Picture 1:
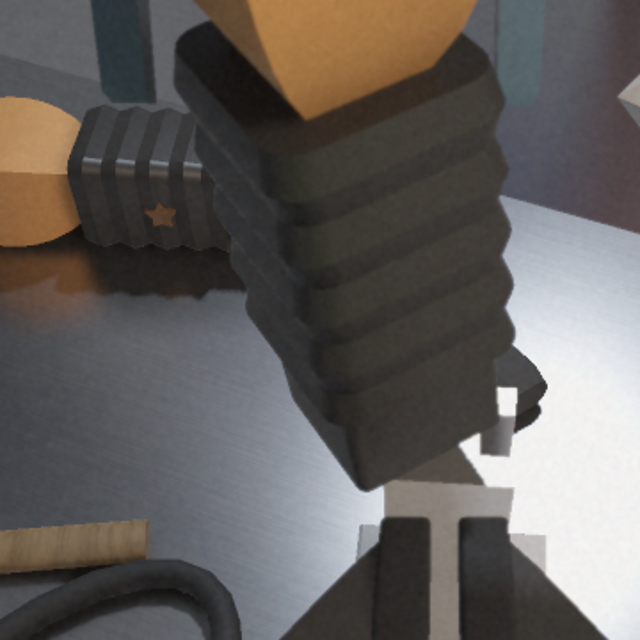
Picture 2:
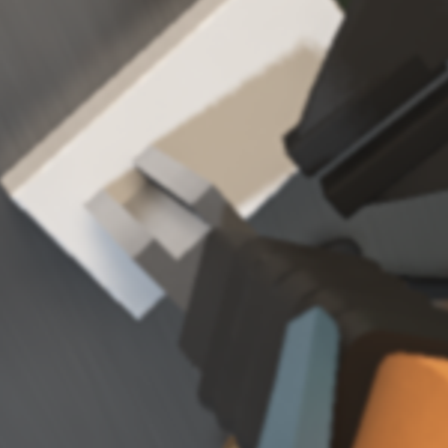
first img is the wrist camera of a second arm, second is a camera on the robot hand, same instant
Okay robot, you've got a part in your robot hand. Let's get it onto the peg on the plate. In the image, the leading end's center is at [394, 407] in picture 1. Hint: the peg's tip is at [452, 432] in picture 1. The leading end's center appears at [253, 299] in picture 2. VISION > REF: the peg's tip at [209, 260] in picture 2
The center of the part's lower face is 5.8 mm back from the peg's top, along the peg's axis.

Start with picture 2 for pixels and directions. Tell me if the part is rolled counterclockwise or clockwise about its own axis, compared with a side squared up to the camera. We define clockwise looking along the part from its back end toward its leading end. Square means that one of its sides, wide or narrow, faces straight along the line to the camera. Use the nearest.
counterclockwise
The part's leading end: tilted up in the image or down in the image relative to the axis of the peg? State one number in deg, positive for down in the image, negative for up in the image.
-5
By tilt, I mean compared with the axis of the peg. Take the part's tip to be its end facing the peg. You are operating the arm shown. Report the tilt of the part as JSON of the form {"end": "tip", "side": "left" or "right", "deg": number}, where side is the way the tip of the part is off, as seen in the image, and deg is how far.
{"end": "tip", "side": "left", "deg": 4}
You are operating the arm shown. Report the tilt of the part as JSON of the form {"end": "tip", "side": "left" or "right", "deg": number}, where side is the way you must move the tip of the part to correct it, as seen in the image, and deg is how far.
{"end": "tip", "side": "right", "deg": 4}
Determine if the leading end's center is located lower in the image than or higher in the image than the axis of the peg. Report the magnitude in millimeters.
6.7 mm lower
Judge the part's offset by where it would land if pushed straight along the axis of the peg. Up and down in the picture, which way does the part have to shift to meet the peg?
Up
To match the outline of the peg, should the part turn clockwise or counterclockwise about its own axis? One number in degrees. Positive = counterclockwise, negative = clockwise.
-34
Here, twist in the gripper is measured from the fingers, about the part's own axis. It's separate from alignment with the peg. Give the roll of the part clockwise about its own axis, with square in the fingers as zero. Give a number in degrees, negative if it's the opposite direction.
-30
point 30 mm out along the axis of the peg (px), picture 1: [461, 288]
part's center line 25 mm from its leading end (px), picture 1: [370, 283]
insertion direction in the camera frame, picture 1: [-0.04, 0.60, 0.80]
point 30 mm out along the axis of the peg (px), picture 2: [258, 301]
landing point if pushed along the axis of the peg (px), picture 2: [244, 292]
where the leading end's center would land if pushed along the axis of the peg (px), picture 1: [394, 432]
